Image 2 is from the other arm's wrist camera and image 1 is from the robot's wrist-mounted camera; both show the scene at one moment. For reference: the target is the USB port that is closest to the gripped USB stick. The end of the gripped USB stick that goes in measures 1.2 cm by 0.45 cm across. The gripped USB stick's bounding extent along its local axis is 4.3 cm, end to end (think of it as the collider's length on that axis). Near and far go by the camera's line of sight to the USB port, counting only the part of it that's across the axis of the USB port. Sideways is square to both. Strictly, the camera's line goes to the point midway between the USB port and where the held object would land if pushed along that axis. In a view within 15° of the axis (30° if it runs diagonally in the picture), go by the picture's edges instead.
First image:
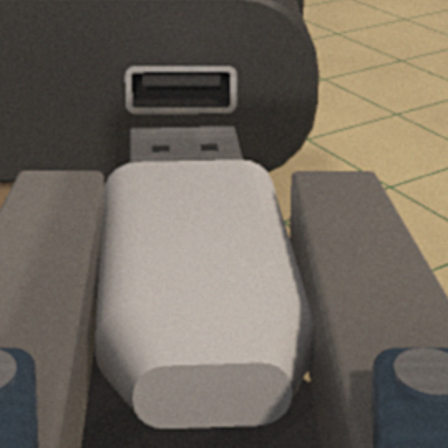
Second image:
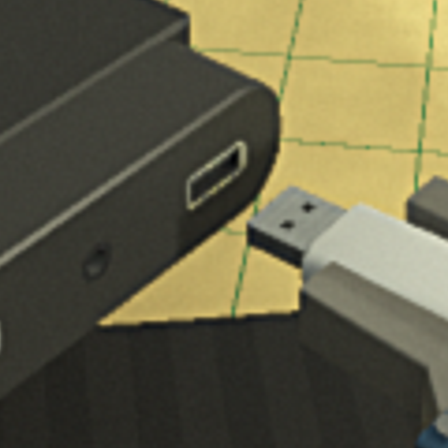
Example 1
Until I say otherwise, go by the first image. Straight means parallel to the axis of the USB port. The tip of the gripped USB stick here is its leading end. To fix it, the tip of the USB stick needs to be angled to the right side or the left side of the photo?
It needs to be angled to the right side.

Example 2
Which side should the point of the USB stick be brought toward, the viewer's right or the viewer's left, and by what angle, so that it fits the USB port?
The viewer's right, 2.3°

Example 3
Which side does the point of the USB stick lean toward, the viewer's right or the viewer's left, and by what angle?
The viewer's left, 2.3°

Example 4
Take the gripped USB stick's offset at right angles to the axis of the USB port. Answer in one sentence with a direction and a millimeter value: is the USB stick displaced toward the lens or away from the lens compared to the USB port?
It is displaced 3 mm away from the lens.

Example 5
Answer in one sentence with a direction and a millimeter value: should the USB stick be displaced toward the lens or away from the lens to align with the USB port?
It should be displaced 3 mm toward the lens.
